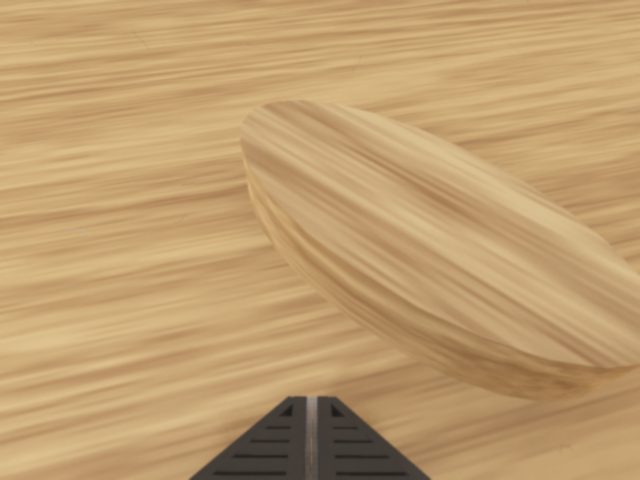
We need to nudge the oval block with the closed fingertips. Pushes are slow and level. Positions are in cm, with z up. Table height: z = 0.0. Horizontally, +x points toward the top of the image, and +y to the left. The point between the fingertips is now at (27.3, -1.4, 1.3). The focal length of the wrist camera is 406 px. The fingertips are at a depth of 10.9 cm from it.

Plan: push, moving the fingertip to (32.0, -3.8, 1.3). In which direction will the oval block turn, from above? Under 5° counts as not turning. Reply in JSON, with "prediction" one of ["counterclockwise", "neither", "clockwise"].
{"prediction": "neither"}

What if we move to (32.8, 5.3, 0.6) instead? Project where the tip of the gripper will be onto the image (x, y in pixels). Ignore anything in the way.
(127, 248)
